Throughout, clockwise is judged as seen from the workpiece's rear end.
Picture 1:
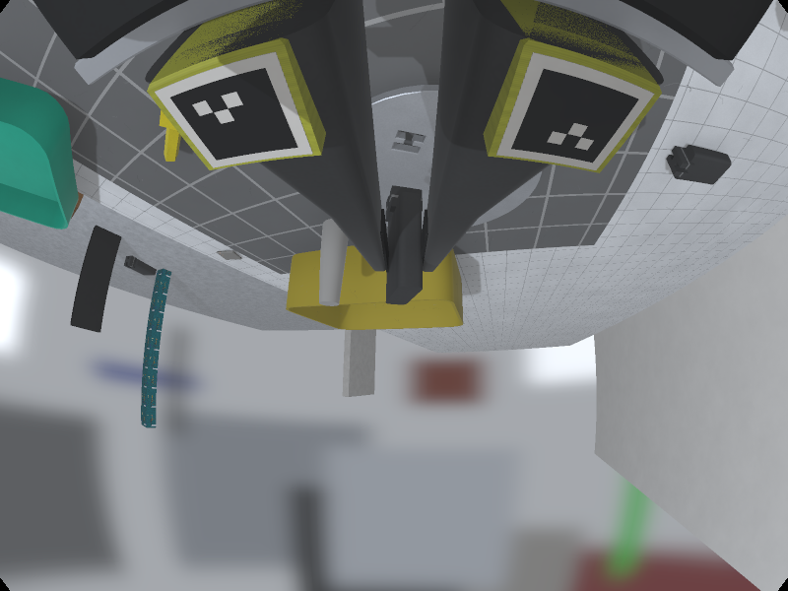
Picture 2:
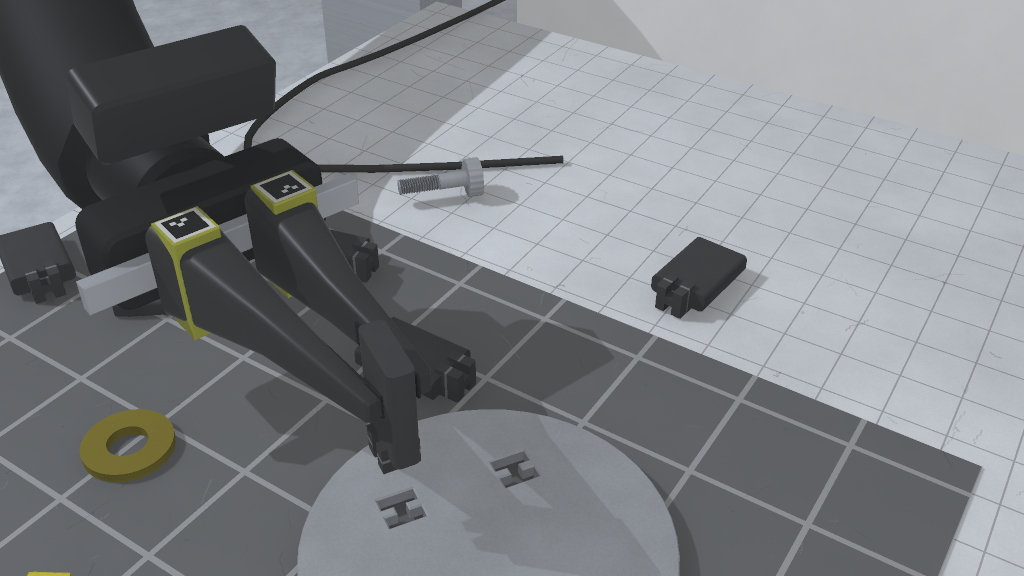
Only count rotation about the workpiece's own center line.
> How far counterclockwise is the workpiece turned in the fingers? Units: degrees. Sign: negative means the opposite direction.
-13.7

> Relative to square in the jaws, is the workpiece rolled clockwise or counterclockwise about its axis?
Clockwise
